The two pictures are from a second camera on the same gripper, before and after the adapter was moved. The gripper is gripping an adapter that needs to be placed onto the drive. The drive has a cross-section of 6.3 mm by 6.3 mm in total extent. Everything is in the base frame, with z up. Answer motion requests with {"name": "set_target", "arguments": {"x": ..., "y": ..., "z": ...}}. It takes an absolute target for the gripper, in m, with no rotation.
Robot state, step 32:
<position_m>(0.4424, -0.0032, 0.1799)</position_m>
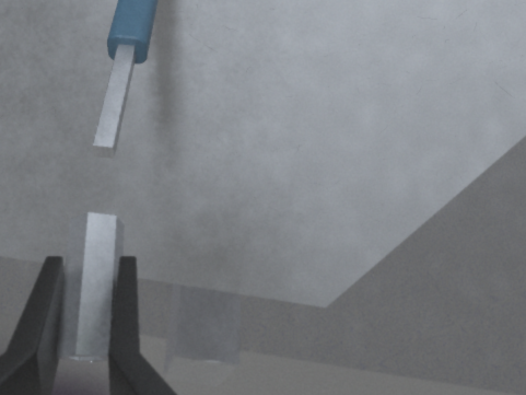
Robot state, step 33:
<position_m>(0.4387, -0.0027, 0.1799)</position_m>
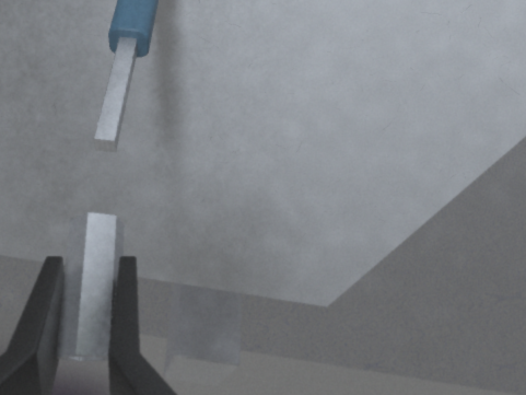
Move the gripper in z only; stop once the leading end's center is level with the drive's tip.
{"name": "set_target", "arguments": {"x": 0.4387, "y": -0.0027, "z": 0.1568}}
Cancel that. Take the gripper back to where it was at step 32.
{"name": "set_target", "arguments": {"x": 0.4424, "y": -0.0032, "z": 0.1799}}
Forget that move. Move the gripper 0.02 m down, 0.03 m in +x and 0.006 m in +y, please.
{"name": "set_target", "arguments": {"x": 0.4687, "y": 0.0033, "z": 0.1599}}
